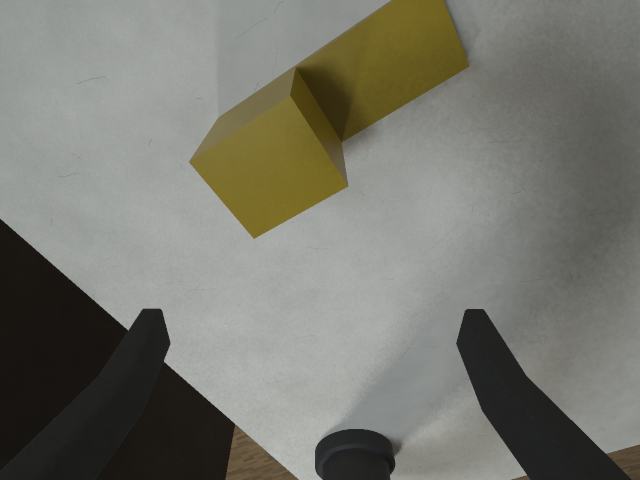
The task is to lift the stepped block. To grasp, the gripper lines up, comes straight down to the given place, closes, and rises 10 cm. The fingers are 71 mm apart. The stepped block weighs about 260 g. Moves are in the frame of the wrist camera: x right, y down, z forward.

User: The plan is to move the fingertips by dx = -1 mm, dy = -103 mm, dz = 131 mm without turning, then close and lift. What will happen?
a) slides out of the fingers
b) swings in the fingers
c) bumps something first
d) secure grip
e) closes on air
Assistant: a

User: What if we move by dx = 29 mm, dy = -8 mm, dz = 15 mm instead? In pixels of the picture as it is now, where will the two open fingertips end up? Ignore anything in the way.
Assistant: [290, 285] and [545, 286]

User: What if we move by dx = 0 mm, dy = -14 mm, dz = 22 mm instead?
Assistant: [193, 264] and [435, 265]

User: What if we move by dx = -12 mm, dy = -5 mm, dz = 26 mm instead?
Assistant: [159, 292] and [393, 293]

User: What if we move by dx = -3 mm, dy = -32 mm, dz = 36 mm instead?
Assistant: [197, 205] and [413, 206]

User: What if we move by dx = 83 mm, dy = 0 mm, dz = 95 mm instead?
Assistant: [418, 284] and [568, 285]

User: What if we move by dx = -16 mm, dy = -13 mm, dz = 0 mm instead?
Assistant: [98, 272] and [393, 273]

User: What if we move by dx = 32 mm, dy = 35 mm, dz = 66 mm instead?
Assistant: [306, 380] and [483, 380]

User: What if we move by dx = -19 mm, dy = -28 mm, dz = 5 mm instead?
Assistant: [99, 211] and [378, 213]
